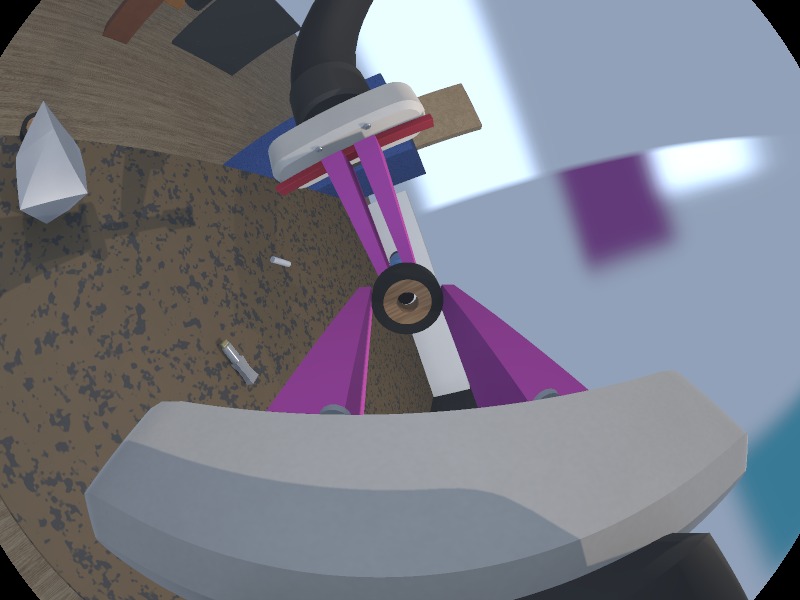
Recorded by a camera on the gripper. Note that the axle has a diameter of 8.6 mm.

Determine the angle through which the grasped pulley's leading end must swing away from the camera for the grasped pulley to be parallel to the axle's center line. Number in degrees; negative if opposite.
2

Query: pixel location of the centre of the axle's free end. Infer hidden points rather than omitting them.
(405,296)

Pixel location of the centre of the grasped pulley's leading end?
(406,294)

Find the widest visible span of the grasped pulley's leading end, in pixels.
67

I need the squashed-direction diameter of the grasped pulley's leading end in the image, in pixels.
63

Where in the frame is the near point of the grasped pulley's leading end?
(400,262)

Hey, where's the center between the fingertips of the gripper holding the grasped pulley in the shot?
(406,296)

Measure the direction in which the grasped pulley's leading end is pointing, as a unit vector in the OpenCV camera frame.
[-0.03, -0.38, 0.92]

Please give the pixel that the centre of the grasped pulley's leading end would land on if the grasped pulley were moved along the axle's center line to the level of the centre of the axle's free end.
(405,292)

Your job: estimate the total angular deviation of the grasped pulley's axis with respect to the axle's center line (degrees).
2
